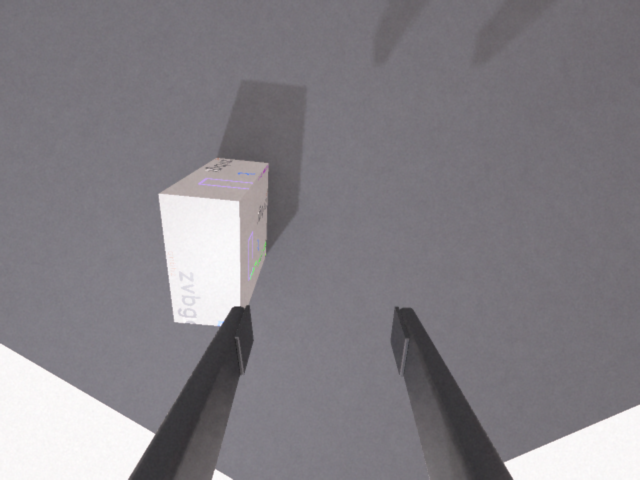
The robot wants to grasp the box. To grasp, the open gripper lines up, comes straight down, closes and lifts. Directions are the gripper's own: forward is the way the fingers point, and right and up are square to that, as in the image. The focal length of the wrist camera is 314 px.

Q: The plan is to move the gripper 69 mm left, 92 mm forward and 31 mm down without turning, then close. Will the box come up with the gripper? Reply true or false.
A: true

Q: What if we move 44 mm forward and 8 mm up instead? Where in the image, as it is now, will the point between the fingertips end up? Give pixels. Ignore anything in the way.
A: (322, 246)

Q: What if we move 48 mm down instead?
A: (322, 414)

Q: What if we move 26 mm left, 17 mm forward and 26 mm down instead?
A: (262, 344)

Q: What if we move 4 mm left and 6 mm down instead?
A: (310, 336)
